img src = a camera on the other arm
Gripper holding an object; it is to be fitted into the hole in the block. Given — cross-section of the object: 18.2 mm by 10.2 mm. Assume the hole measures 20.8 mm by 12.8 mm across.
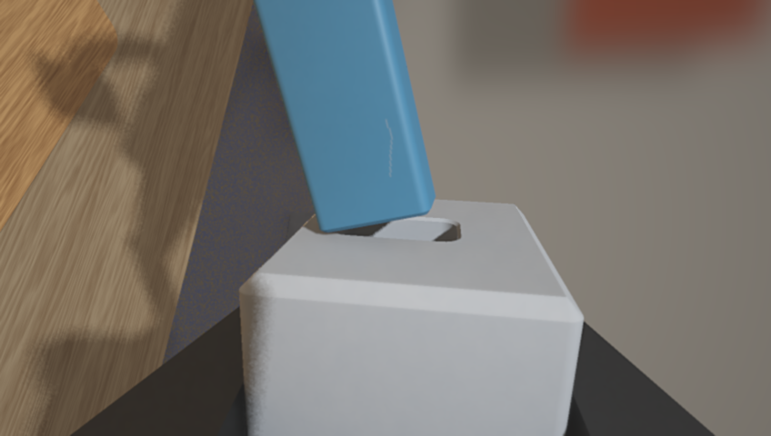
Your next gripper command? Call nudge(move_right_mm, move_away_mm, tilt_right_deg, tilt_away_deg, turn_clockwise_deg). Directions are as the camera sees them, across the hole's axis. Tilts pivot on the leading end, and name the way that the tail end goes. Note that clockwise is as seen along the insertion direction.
nudge(3.0, 4.6, 16, 0, -4)
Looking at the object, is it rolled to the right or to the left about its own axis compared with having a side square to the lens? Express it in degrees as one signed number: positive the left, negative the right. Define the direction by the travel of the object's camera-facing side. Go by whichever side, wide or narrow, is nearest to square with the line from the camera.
+16
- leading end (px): (379, 215)
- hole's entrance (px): (397, 226)
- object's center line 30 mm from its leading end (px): (330, 23)
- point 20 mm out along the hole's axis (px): (401, 107)
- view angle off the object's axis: 76 degrees
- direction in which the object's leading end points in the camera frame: [0.24, 0.94, 0.25]
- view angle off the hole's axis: 73 degrees
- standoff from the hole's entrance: 3.0 mm
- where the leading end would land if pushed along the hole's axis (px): (379, 233)
